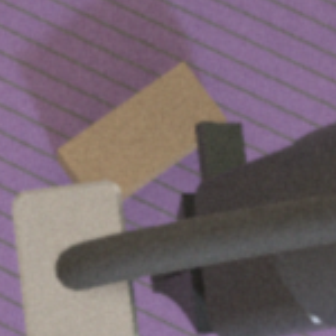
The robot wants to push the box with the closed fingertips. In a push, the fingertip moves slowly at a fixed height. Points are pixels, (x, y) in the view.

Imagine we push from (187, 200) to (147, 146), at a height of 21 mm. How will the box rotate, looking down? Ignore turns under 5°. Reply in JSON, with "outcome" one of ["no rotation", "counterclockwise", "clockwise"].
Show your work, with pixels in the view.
In the view, it goes mostly up.
The center of mass is at (140, 140). Projected to the push's height, it's at (141, 136).
The push's line passes through the center of mass.
Pushing up, through the center of mass, slides it with almost no turn.
Answer: {"outcome": "no rotation"}
